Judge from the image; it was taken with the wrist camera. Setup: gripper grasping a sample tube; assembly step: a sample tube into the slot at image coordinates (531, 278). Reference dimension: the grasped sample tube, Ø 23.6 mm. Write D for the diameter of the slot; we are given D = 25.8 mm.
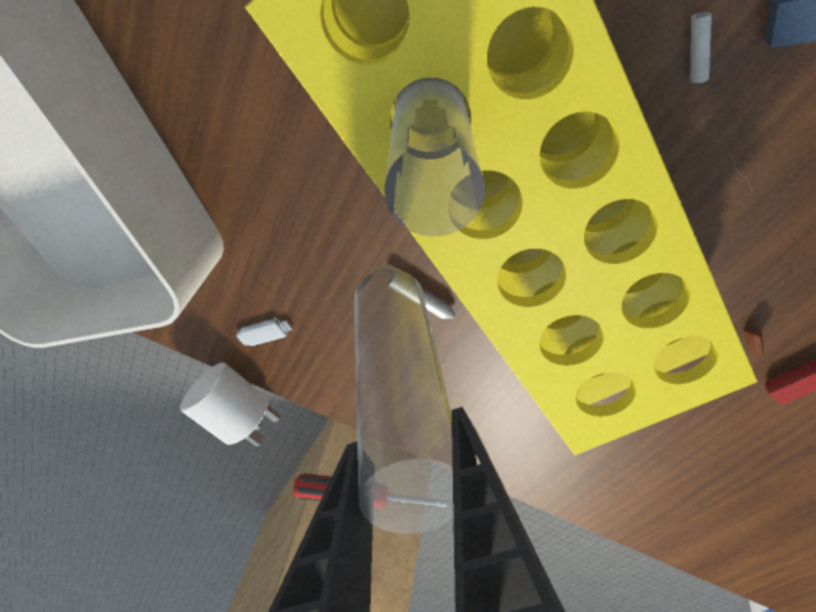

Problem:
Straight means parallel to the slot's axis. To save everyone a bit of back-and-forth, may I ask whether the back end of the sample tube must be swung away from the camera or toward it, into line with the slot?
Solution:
Away

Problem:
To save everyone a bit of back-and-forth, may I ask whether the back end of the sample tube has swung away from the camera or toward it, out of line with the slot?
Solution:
Toward

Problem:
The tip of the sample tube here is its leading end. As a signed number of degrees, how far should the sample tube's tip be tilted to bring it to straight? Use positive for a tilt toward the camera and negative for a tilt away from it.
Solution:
+2°

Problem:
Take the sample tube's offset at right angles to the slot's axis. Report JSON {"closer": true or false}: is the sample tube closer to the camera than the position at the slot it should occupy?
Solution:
{"closer": true}

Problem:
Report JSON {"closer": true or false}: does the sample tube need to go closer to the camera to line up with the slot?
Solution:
{"closer": false}

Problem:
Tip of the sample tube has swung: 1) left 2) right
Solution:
1

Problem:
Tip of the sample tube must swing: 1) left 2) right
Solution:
2

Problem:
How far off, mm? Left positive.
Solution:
53.2 mm

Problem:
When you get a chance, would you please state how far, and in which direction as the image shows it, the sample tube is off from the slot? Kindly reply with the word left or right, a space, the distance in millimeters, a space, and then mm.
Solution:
left 53.2 mm

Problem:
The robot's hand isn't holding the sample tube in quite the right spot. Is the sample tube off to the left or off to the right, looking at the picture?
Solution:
It's off to the left.
